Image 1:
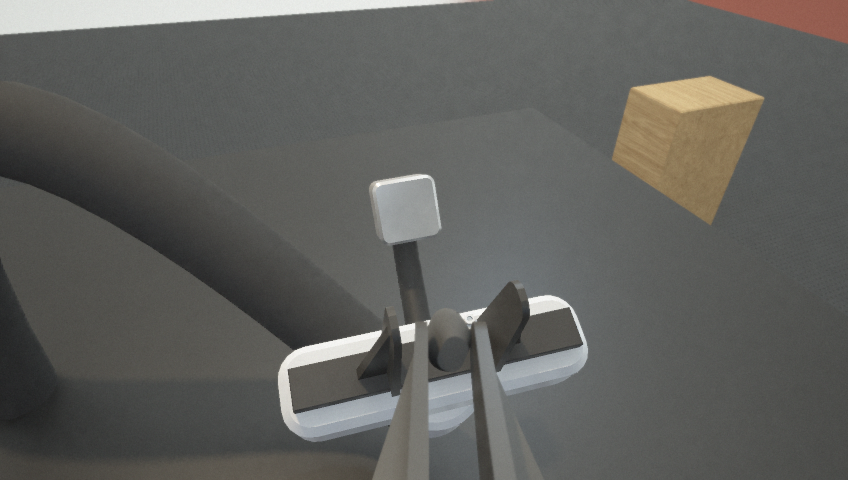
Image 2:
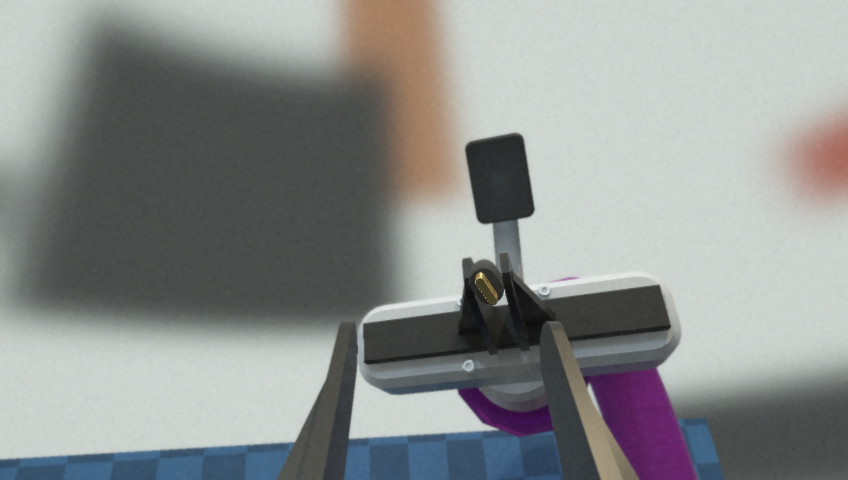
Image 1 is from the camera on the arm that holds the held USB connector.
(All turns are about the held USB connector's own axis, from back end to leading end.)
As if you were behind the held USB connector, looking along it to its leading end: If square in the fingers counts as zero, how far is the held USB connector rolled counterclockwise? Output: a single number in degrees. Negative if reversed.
-24
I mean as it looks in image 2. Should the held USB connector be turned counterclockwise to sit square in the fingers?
No
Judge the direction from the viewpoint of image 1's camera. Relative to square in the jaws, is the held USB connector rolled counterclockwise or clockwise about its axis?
Clockwise
